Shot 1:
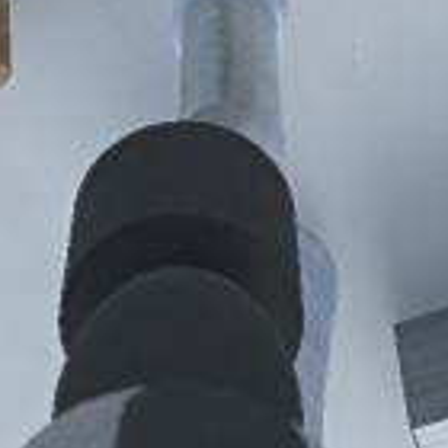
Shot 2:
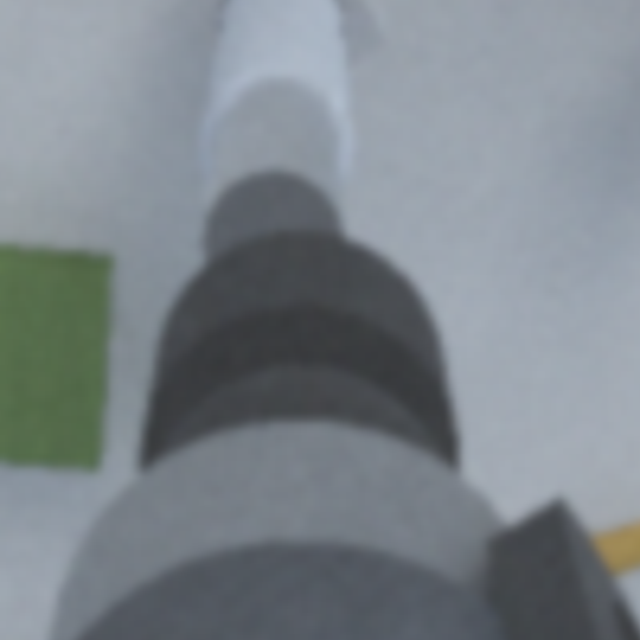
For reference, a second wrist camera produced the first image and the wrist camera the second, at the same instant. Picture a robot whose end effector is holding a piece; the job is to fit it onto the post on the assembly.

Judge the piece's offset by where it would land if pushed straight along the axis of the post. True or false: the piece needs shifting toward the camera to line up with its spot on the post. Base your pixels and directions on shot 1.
False
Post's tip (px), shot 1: (230, 150)
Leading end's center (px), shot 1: (184, 223)
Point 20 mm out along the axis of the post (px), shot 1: (232, 252)
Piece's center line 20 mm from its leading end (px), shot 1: (179, 346)
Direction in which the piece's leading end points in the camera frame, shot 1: [0.06, -0.58, 0.81]
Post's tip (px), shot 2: (273, 243)
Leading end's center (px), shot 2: (300, 375)
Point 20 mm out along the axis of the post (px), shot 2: (270, 325)
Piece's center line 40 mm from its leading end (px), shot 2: (300, 624)
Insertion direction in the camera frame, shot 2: [-0.01, -0.50, 0.87]
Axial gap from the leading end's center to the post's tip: 1.76 cm
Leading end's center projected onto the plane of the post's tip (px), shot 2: (299, 299)
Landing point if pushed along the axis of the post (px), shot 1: (187, 135)
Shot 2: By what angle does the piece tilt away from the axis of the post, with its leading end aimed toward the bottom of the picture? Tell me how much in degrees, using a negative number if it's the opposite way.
0.0
